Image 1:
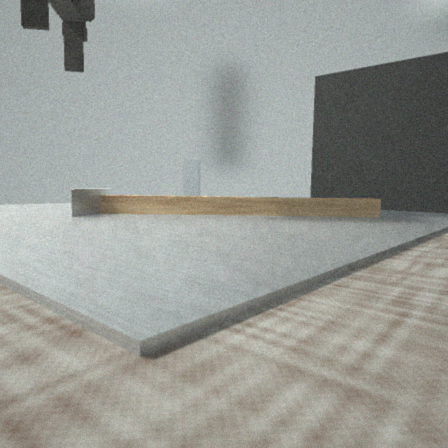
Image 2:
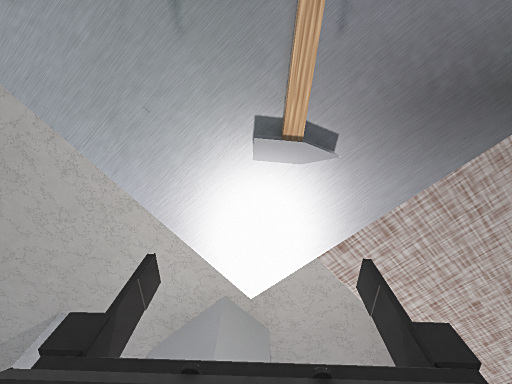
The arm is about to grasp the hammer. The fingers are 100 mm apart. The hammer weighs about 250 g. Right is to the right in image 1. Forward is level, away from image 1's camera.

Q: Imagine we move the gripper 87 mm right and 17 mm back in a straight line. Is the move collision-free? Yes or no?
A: Yes
